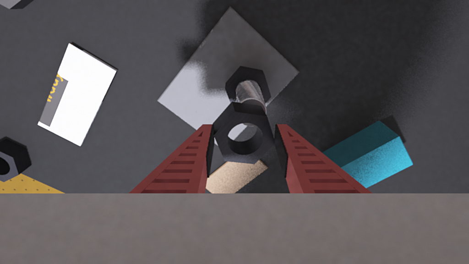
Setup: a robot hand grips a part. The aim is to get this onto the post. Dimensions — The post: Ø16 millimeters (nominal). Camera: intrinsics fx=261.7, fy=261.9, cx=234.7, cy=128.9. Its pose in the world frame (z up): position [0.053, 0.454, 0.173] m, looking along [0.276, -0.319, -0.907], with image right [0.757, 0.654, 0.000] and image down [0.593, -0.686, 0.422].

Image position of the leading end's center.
(241, 126)

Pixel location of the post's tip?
(251, 112)

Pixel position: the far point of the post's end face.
(252, 125)

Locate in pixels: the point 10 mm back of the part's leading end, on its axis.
(244, 135)

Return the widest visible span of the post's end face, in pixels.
29 px

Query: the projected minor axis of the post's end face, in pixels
27 px

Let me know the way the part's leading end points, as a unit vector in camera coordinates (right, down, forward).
[-0.11, -0.43, 0.89]

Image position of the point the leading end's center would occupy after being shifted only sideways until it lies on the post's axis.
(251, 114)

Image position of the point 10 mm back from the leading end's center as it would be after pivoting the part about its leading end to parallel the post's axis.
(241, 135)

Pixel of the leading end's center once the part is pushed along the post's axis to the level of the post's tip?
(241, 125)

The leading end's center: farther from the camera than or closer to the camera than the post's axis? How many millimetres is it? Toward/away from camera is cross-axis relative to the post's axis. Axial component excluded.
Farther, 6.4 mm

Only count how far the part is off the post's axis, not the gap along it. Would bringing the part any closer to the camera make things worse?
No

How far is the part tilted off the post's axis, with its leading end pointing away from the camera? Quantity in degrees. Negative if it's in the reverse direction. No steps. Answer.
-1.6

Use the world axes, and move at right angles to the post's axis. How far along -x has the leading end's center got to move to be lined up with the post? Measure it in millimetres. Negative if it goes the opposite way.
0.8

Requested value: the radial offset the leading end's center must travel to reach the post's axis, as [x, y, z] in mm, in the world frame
[-0.8, 8.6, 0.0]

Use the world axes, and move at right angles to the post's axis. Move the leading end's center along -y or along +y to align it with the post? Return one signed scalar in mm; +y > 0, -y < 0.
8.6

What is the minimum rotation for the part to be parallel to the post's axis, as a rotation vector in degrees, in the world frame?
[4, -6, 0]

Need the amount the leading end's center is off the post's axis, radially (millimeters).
8.6 mm
